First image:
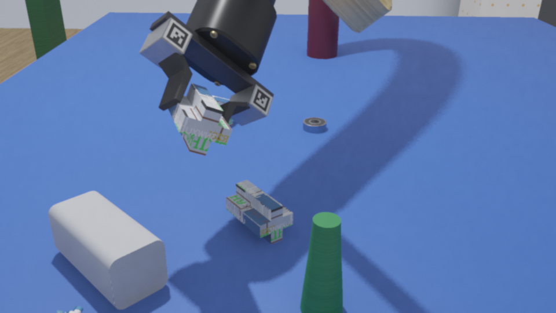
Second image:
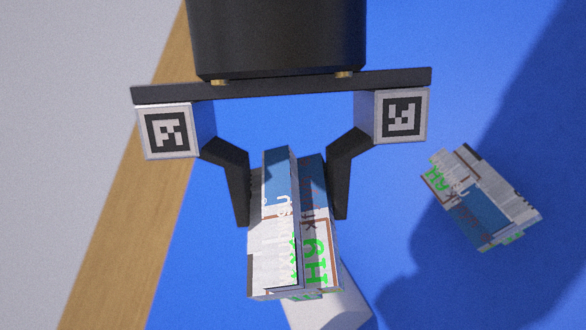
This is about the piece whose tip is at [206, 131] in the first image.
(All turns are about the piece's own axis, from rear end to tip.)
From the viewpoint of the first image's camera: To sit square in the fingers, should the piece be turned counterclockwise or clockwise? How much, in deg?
17° clockwise

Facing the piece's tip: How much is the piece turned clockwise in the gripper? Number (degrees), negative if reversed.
-17

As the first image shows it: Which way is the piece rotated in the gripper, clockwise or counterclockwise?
counterclockwise
